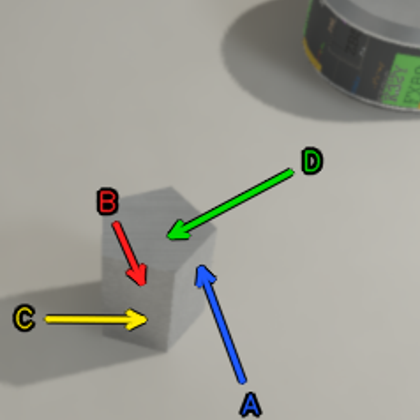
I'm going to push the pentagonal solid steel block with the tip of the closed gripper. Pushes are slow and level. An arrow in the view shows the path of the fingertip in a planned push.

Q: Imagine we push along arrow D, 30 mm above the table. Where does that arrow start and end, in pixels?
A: From (290, 172) to (171, 235)

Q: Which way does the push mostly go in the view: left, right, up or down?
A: left

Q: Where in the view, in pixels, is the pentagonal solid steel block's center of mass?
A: (150, 271)

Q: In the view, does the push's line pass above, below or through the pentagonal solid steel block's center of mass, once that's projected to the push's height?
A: Through it

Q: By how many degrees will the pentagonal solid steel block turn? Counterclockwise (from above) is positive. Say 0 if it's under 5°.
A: 0
